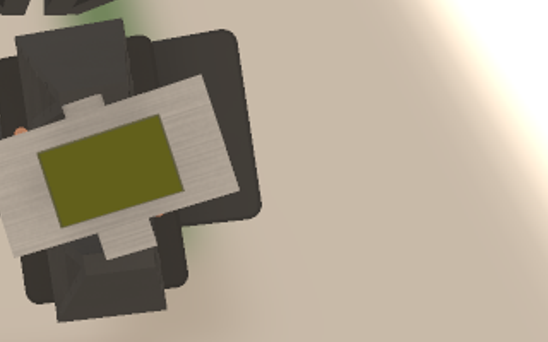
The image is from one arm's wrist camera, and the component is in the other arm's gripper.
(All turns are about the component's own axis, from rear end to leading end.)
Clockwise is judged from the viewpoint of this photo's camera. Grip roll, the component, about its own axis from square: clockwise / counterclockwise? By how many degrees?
Counterclockwise, 9°
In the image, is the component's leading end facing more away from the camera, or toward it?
Toward
